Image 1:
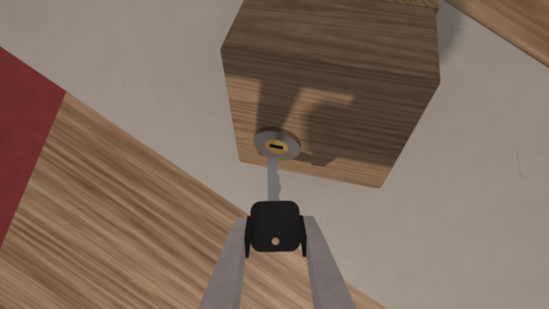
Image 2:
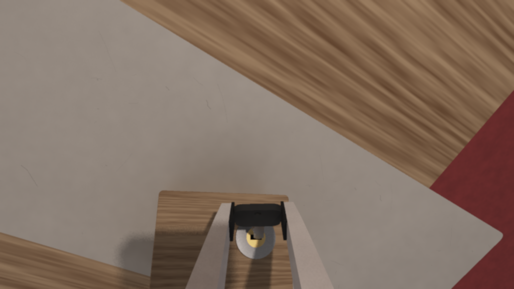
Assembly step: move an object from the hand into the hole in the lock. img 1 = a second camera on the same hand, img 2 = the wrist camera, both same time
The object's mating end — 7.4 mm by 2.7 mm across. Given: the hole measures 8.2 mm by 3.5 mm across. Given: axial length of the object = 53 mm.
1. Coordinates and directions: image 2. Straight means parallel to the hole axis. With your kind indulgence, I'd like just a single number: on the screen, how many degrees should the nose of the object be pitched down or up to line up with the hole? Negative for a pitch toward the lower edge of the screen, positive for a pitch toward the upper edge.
+12°
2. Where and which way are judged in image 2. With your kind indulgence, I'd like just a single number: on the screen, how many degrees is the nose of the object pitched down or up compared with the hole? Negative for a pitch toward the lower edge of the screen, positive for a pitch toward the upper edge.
-12°
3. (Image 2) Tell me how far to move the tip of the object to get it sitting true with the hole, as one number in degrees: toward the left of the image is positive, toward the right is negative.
14°
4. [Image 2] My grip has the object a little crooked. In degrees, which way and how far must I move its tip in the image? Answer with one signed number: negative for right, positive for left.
14°
